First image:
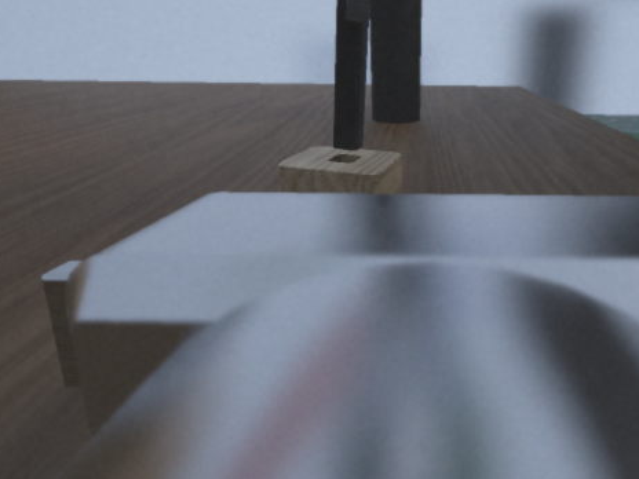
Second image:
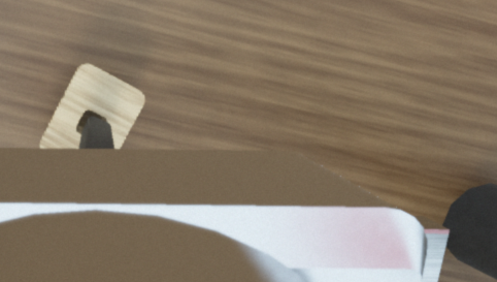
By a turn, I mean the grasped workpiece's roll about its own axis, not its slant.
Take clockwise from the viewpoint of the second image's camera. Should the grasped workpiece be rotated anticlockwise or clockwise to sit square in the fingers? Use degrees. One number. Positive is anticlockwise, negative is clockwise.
24

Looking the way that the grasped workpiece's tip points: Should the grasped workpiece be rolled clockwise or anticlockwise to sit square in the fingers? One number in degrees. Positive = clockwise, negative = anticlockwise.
-24

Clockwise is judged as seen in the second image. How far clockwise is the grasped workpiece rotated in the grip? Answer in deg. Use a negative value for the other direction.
24

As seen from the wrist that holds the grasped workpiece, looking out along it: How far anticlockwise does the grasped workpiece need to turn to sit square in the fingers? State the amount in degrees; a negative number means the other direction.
24
